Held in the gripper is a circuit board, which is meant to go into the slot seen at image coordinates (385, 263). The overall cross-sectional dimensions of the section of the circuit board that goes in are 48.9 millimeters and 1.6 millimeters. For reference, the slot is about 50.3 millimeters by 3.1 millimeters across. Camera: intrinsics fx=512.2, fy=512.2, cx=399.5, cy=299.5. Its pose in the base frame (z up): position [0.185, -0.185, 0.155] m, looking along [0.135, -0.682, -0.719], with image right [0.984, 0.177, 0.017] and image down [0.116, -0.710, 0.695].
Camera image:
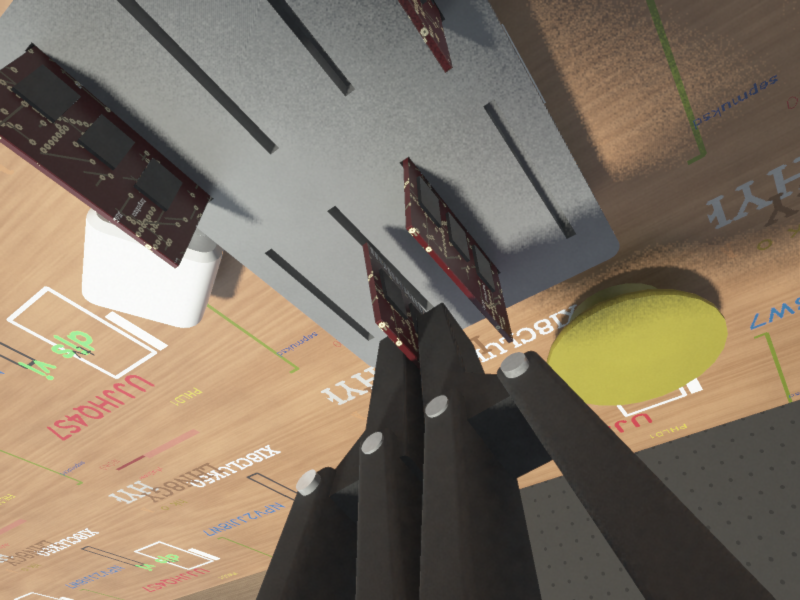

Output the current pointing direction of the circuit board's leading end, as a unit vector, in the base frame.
[-0.09, -0.18, -0.98]
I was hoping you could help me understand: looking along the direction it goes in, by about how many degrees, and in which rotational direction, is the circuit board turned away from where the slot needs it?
3° clockwise
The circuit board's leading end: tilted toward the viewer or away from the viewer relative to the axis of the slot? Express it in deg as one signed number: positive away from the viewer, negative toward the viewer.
+9
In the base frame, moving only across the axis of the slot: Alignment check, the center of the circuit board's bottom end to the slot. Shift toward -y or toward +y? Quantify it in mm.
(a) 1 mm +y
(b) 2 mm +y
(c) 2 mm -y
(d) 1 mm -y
b
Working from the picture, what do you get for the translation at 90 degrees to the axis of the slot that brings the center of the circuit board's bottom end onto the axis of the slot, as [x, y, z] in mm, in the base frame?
[-8.8, 1.7, 0.0]
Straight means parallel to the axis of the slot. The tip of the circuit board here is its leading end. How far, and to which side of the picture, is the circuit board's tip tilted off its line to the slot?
7° to the left
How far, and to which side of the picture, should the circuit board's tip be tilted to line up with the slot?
7° to the right
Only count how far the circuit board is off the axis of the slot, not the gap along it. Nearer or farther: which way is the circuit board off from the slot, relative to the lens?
Farther
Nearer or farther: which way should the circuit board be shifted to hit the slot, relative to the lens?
Nearer
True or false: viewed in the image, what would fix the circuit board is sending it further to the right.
False
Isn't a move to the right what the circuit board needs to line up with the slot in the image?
No
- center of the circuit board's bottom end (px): (413, 301)
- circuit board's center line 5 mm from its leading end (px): (416, 310)
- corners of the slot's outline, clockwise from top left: (326, 211), (335, 205), (434, 307), (426, 311)
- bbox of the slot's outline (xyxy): [326, 205, 434, 311]
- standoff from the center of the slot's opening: 14 mm
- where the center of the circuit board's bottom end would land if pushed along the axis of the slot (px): (411, 270)
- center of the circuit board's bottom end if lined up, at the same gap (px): (385, 293)
